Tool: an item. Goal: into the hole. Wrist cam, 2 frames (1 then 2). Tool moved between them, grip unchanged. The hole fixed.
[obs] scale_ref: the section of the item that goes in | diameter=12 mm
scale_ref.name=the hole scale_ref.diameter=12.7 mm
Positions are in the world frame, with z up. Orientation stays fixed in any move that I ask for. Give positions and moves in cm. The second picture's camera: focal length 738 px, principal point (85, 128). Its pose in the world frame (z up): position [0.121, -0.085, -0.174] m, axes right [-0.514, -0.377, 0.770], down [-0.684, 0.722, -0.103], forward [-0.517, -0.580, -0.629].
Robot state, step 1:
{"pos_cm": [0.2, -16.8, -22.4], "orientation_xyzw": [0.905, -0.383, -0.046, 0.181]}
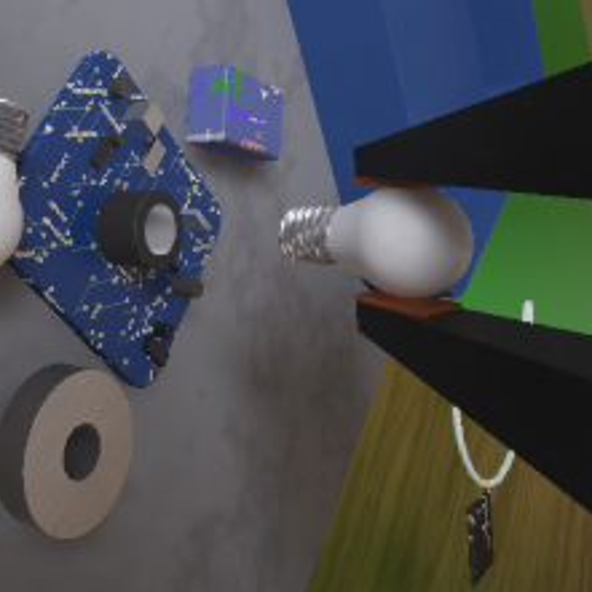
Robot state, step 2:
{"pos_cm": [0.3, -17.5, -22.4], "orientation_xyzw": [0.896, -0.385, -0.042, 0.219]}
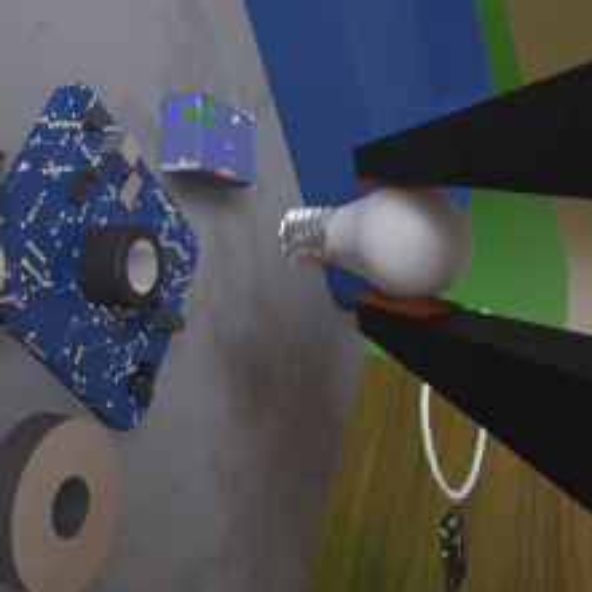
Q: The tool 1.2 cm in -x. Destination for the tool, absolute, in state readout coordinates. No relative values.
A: [-0.9, -17.5, -22.4]
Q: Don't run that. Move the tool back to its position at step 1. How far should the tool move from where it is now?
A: [-0.1, 0.7, 0.0]
